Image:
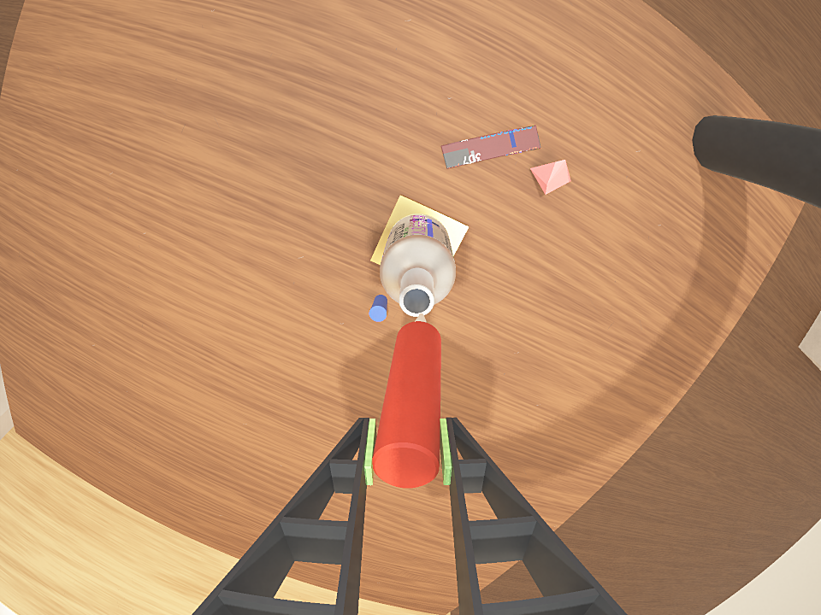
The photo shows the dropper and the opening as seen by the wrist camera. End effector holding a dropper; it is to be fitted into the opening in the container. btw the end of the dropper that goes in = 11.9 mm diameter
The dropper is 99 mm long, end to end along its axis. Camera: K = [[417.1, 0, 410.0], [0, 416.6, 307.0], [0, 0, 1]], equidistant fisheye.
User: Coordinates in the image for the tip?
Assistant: (421, 315)

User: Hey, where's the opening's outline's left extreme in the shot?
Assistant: (403, 300)

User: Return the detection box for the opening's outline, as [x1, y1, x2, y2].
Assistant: [403, 288, 430, 313]

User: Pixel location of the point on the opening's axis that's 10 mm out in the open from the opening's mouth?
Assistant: (416, 309)

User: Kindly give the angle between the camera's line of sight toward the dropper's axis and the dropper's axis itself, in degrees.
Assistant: 26 degrees

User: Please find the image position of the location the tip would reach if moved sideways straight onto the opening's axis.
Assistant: (416, 310)

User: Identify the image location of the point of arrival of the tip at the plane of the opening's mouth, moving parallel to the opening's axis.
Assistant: (421, 306)

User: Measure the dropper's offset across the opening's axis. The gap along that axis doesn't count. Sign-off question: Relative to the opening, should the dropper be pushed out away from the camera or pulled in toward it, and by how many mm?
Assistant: In toward the camera, 2.6 mm

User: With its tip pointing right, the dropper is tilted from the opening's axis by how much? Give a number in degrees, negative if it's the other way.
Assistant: 2

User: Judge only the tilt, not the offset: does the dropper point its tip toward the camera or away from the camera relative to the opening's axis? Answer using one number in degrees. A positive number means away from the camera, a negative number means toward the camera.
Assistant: 0

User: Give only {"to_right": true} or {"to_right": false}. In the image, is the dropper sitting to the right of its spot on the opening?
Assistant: {"to_right": true}
